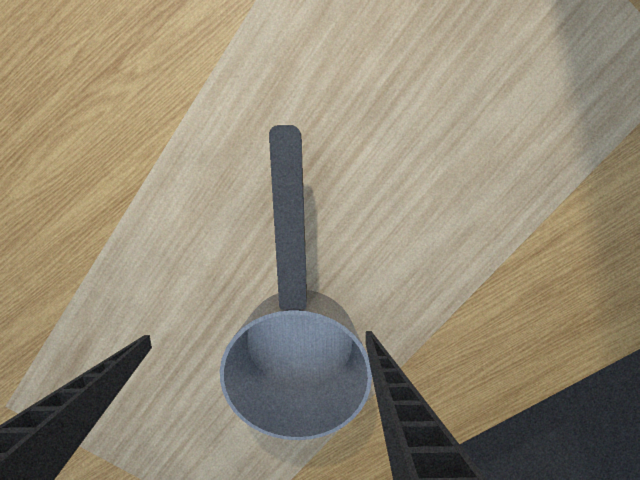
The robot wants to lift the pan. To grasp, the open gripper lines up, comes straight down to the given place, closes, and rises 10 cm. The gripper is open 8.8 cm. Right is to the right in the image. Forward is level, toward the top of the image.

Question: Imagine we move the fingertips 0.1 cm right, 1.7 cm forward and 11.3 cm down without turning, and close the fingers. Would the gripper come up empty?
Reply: Yes.

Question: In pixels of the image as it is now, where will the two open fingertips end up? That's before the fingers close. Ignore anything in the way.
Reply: [229, 234] and [347, 231]

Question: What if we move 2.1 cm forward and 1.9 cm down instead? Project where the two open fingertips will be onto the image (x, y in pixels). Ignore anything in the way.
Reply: [166, 275] and [361, 271]

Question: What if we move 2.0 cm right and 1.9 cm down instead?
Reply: [215, 318] and [403, 314]

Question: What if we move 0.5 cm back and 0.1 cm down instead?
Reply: [153, 350] and [364, 346]

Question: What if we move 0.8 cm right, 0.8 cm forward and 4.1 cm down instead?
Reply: [203, 284] and [369, 280]

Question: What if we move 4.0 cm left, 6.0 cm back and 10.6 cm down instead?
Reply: [180, 332] and [293, 330]

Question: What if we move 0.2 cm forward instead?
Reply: [150, 337] and [365, 333]

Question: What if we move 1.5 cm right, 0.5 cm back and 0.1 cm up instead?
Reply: [188, 353] and [402, 349]
